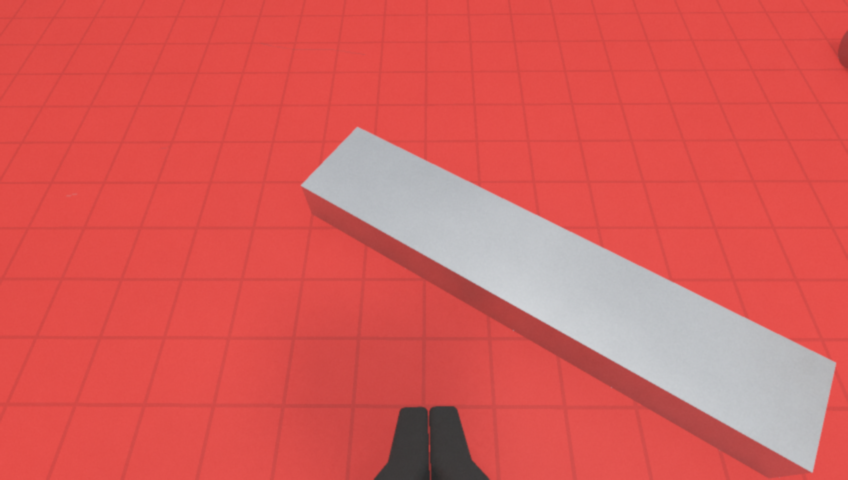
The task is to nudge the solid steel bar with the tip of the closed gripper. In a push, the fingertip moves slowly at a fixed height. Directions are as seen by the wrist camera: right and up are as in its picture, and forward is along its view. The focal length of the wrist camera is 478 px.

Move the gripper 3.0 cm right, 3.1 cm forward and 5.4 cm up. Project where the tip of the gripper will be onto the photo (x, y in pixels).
(514, 249)

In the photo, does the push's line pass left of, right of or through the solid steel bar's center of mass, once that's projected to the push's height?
Left of it

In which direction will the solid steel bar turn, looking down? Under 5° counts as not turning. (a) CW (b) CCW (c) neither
a
